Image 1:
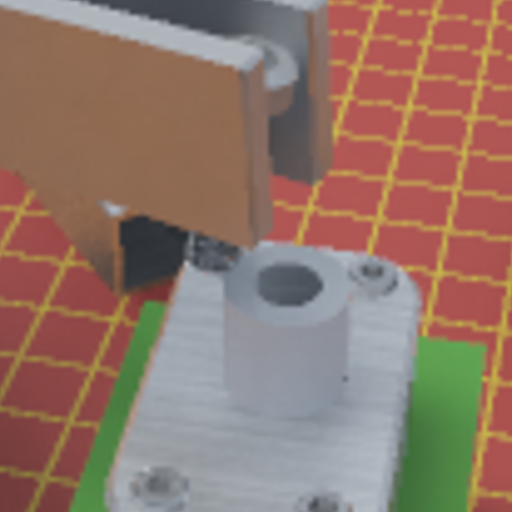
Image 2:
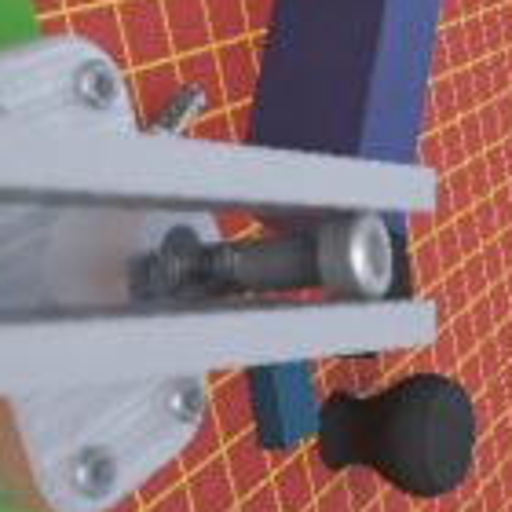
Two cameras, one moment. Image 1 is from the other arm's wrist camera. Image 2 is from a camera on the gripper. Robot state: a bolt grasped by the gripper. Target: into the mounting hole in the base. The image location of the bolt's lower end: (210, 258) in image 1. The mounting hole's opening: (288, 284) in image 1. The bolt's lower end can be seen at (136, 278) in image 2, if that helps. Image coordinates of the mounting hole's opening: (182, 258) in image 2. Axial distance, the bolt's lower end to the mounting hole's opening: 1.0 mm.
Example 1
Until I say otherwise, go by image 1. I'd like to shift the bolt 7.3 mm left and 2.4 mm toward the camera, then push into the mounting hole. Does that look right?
No. That move goes the wrong way. Tilt the bolt's tail end 10.1° left, pivoting on its tip. Shift the bolt 7.3 mm right and 2.4 mm toward the camera. Then guide it straight in.
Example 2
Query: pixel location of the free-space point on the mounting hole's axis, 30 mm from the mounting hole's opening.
(296, 1)
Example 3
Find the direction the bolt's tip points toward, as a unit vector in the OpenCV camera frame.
[-0.16, 0.73, 0.67]
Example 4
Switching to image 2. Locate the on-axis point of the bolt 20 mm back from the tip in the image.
(346, 256)
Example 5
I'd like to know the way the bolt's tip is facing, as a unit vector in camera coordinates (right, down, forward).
[-0.94, 0.10, 0.31]
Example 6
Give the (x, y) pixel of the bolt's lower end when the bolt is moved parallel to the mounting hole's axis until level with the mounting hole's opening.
(127, 278)
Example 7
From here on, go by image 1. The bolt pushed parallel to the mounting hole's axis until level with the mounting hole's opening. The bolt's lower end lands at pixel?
(210, 267)
